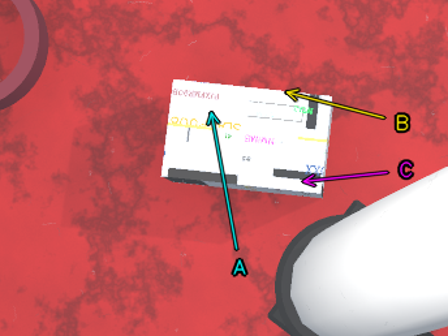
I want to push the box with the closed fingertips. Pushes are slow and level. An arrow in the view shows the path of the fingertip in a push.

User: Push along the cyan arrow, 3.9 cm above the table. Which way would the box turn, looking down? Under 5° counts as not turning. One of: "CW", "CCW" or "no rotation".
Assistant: CW

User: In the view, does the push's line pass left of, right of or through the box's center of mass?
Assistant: Left of it

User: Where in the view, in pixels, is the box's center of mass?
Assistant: (249, 140)

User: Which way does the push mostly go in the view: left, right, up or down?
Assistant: up

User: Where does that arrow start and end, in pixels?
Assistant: From (236, 249) to (211, 113)
